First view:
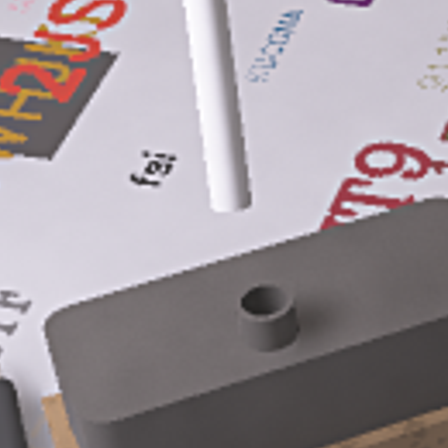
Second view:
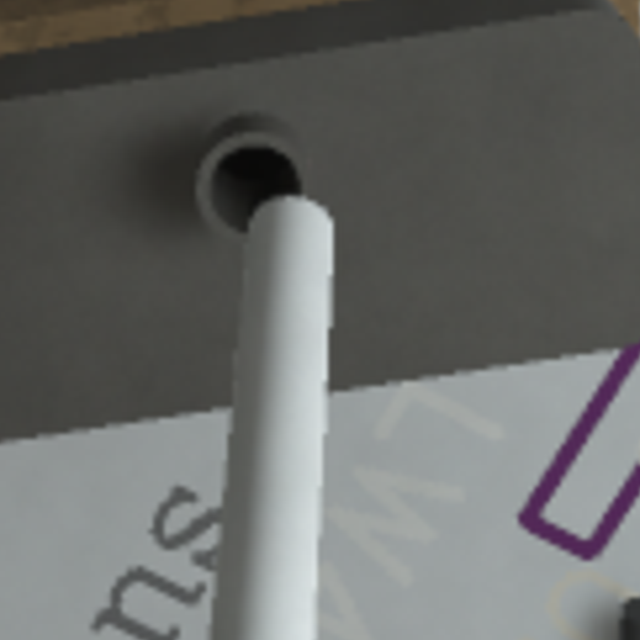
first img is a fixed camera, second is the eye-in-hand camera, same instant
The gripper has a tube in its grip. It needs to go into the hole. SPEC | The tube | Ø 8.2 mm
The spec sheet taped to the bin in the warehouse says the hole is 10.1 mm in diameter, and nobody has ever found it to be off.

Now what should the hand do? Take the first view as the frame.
Tilt the tube's back end 3° left and 20° toward the camera, pivoting on its tip. Move the tube 3 mm right and 4 mm away from the camera. Then push it straight in.
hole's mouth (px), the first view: (264, 300)
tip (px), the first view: (232, 205)
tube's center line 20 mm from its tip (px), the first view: (220, 114)
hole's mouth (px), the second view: (255, 189)
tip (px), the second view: (291, 231)
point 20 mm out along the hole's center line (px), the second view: (256, 238)
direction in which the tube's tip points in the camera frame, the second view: [0.05, -0.63, 0.78]
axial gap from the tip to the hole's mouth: 32 mm
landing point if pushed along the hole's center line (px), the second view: (284, 154)
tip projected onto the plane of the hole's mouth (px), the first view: (252, 315)
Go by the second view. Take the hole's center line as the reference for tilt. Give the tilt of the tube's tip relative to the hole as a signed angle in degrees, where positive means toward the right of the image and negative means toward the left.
+4°
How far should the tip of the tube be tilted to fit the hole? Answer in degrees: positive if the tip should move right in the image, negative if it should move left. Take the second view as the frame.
-4°
